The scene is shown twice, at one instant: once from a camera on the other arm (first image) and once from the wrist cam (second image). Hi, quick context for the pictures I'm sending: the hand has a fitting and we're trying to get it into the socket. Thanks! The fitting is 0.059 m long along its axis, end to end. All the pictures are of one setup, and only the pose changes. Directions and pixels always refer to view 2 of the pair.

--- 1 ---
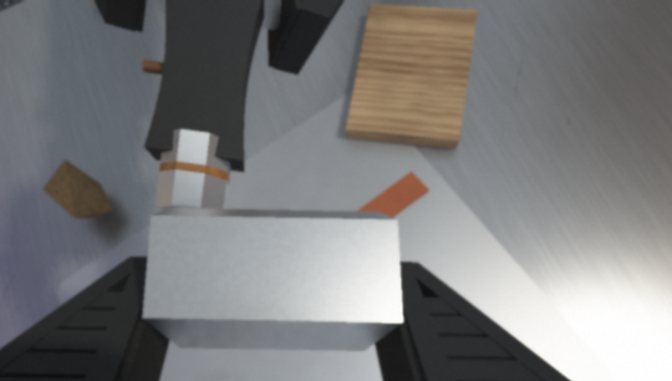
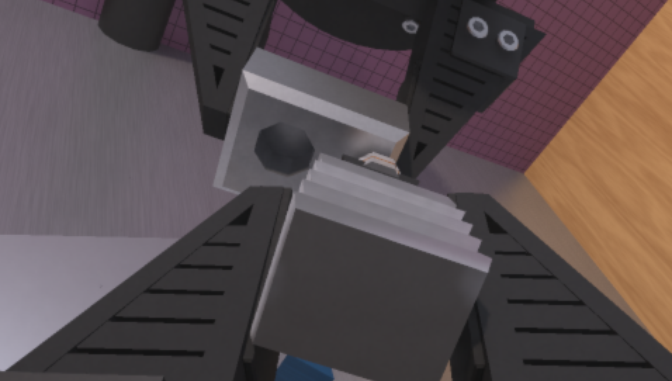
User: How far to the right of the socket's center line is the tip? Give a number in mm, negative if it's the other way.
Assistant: 18
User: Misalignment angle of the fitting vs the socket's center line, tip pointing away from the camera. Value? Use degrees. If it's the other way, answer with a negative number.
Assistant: 17
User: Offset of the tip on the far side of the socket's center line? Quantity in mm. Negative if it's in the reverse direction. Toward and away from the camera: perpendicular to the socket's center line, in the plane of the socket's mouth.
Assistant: 1
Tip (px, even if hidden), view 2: x=374, y=179
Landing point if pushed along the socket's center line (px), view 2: x=374, y=172

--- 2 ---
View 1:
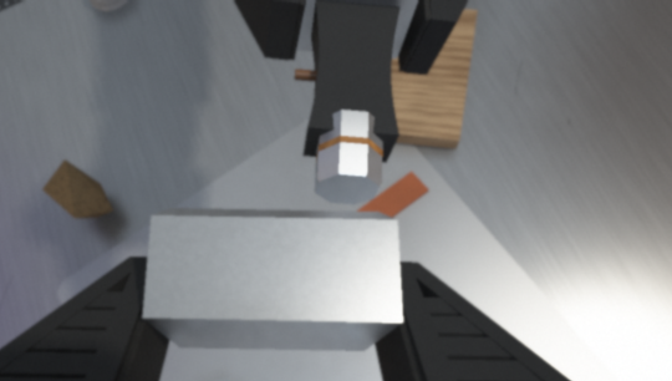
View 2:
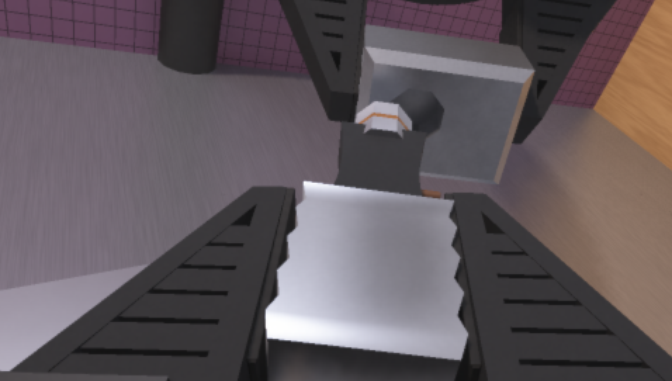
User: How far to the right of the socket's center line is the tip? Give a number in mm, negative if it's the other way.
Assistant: -6
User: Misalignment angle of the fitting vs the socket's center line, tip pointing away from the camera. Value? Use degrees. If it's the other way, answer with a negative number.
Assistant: 0
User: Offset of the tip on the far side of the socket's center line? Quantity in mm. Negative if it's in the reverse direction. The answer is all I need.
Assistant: -2
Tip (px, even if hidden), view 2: x=383, y=126
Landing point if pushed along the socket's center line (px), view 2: x=382, y=109

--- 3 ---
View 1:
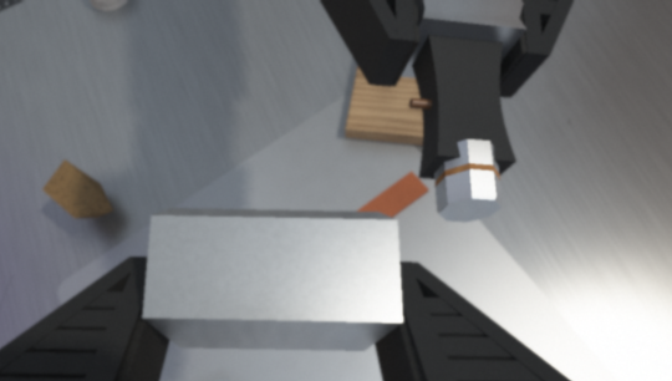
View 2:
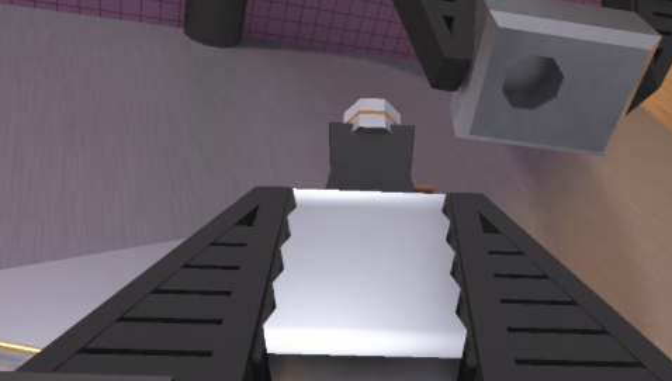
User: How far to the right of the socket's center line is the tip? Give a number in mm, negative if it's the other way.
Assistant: -31
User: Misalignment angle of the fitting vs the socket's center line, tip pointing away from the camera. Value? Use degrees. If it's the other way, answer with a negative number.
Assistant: 0
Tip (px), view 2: x=372, y=122
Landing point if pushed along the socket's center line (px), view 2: x=372, y=102

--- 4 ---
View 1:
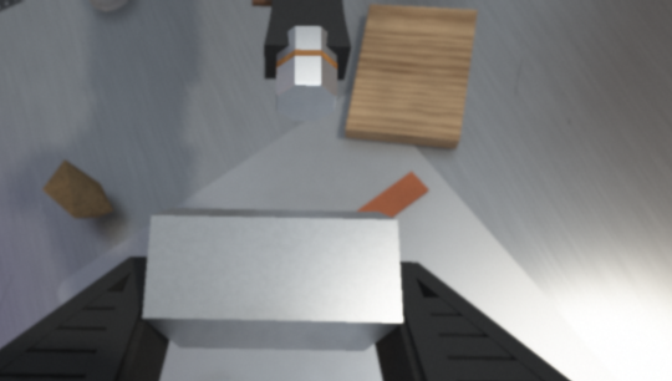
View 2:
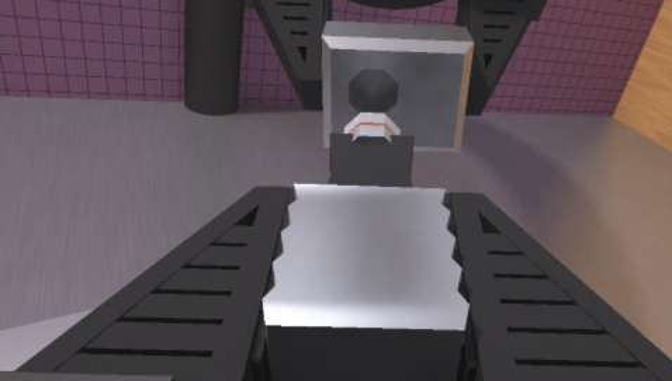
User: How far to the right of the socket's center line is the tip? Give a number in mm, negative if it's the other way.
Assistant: 0
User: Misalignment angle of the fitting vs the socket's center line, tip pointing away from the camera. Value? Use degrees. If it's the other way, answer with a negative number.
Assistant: 0
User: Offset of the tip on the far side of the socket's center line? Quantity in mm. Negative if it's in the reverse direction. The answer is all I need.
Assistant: 0
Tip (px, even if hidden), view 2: x=371, y=137
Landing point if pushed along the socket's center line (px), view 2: x=373, y=94

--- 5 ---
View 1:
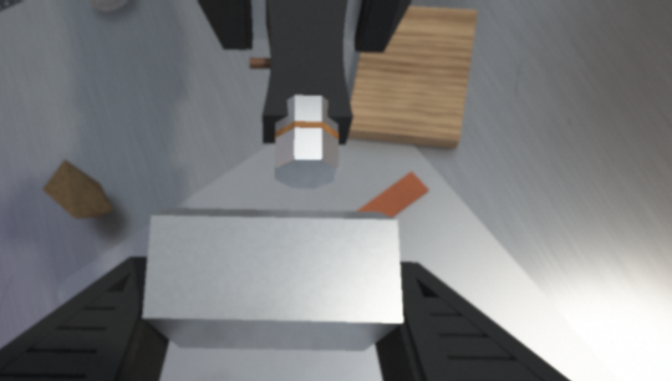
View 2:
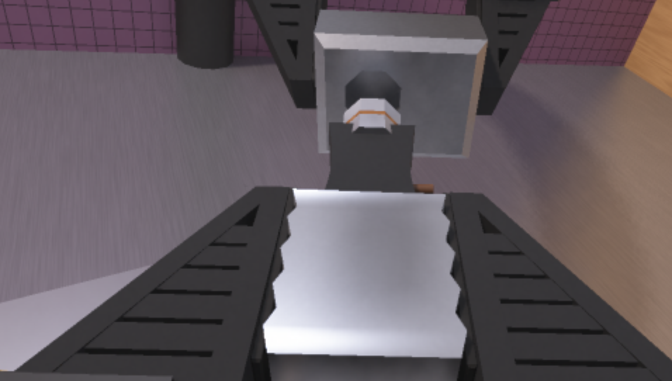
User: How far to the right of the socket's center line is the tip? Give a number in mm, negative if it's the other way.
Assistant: 0
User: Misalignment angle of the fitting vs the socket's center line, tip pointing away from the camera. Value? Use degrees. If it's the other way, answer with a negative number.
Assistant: 0
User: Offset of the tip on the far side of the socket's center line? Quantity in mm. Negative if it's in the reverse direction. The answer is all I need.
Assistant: 0
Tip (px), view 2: x=372, y=122
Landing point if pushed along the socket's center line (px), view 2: x=372, y=97
